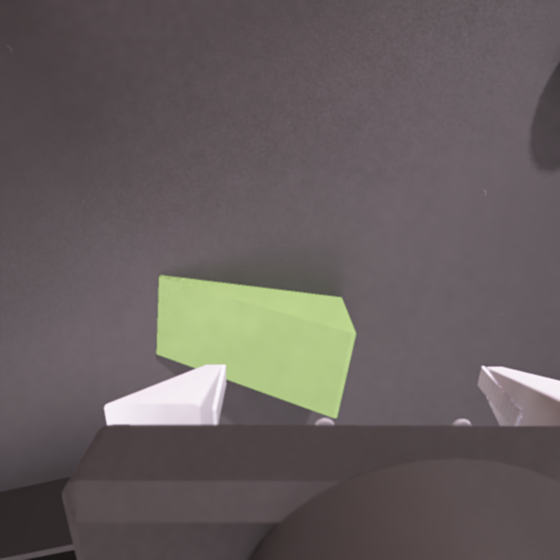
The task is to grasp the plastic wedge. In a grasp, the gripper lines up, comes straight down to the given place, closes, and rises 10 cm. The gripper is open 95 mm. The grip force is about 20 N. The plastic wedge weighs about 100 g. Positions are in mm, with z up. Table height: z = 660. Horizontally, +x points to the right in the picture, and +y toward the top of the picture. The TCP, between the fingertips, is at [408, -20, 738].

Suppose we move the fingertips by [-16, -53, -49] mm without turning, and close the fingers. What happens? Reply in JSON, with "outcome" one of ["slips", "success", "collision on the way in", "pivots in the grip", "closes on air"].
{"outcome": "slips"}

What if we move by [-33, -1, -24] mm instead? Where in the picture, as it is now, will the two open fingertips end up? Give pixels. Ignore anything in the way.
[155, 344] and [375, 345]

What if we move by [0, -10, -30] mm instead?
[234, 355] and [443, 356]

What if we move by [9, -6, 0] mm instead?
[250, 387] and [499, 388]

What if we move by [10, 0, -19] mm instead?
[256, 347] and [482, 349]

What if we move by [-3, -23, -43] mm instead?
[233, 363] and [423, 365]

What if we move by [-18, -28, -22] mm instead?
[194, 399] and [405, 400]
